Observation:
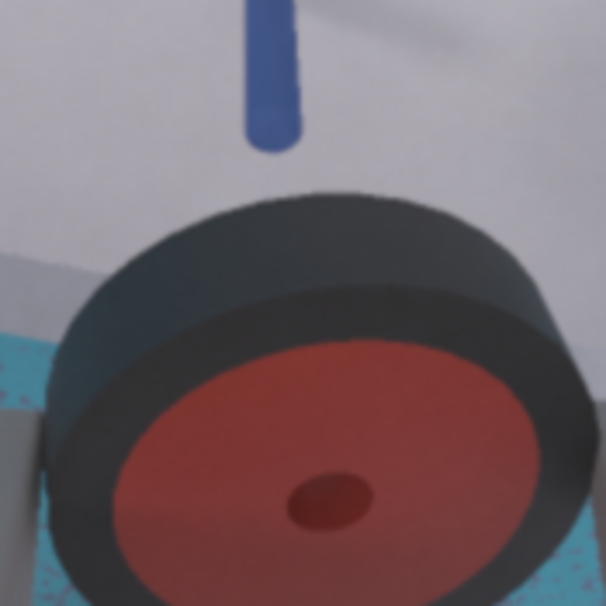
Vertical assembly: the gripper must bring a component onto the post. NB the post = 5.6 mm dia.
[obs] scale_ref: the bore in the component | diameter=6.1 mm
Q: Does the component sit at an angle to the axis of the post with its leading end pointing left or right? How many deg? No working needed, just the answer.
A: left, 7°
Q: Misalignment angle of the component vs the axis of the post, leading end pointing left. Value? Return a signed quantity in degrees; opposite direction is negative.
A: 7
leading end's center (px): (304, 397)
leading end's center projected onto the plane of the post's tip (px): (292, 147)
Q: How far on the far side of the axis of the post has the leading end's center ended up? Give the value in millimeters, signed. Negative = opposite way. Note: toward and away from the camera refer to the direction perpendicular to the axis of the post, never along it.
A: 1
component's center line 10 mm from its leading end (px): (326, 486)
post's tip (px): (273, 136)
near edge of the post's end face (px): (272, 121)
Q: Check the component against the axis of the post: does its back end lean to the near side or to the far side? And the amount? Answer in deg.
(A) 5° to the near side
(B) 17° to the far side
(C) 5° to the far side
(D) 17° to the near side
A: A
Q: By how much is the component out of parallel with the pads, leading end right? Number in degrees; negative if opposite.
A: -7
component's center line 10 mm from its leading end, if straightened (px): (308, 495)
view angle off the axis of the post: 36°
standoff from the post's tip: 33 mm
